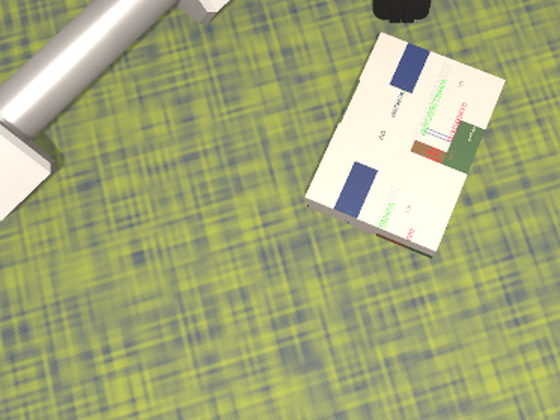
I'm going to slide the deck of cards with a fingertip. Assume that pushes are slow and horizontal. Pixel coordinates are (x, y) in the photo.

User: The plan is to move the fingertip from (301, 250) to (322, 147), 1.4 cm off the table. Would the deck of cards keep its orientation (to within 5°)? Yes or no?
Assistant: No
